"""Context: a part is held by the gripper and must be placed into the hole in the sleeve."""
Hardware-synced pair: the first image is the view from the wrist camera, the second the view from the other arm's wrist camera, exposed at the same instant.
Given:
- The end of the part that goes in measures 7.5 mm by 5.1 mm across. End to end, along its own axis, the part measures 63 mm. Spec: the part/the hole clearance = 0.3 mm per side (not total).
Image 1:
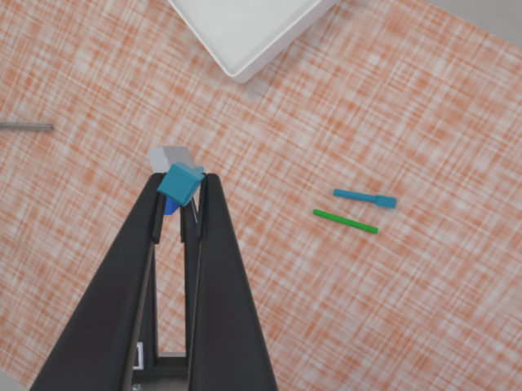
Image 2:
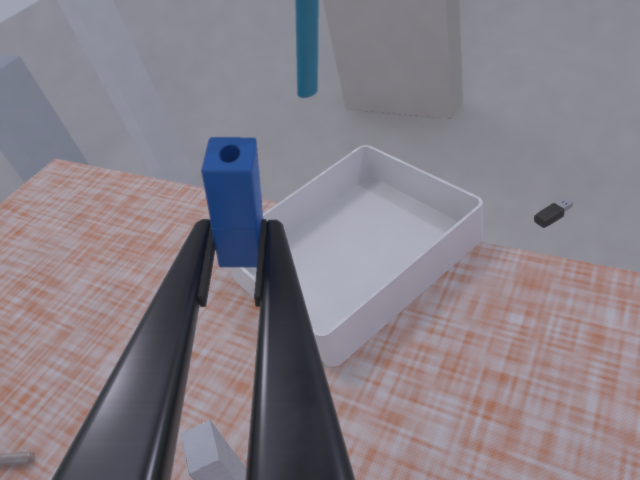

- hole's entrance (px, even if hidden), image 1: x=158, y=199
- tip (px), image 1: x=198, y=172
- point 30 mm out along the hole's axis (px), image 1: x=144, y=208
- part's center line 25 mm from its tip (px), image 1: x=191, y=176
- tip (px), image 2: x=307, y=91
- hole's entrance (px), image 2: x=229, y=153
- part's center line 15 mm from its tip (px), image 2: x=307, y=38
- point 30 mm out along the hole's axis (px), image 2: x=215, y=47
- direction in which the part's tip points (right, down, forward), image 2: [-0.01, 0.70, 0.71]
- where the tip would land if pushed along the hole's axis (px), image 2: x=307, y=124
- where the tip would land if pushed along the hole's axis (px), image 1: x=200, y=171
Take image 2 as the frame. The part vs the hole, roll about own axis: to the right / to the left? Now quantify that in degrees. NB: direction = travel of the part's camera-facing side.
31° left
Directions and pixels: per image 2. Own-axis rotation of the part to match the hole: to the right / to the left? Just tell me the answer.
right
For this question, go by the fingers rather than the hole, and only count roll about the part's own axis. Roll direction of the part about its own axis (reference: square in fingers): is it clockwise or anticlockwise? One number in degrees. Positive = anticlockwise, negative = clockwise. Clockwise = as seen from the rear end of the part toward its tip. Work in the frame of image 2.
-31
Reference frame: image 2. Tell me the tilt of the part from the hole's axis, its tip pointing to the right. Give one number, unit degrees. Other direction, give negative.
0
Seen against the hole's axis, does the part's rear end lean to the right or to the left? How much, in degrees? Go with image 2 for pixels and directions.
0°
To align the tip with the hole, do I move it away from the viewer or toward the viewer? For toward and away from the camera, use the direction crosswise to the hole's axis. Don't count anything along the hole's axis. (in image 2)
toward
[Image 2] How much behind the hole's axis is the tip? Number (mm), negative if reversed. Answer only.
+12.2
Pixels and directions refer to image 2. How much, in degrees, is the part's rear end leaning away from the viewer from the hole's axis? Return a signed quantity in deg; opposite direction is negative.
0
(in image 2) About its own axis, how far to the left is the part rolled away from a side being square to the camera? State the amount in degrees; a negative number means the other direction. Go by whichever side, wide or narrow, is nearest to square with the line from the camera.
+31
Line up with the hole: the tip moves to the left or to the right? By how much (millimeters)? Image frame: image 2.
22.4 mm left
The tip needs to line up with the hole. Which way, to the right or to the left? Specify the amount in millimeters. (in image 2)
22.4 mm left
